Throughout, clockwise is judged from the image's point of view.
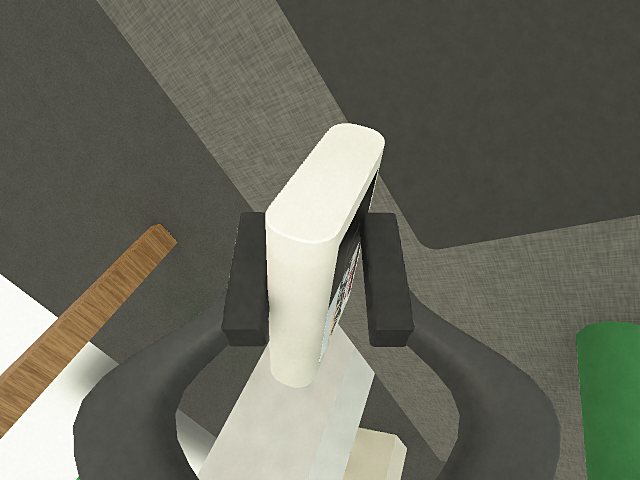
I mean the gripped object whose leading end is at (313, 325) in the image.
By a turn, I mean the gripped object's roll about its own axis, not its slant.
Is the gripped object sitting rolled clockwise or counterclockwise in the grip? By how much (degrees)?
Clockwise, 22°
